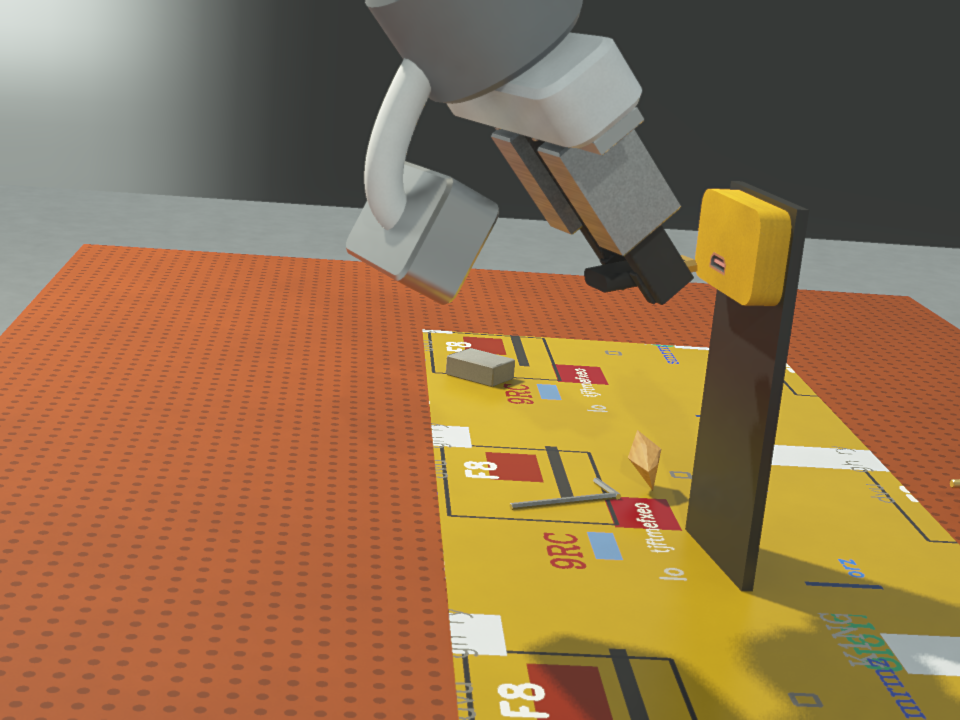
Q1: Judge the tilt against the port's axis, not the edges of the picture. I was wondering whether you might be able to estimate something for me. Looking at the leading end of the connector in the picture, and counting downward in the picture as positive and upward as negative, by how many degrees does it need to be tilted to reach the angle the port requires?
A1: +11°
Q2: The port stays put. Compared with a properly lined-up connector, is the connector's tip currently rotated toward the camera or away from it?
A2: The tip is rotated 8° away from the camera.
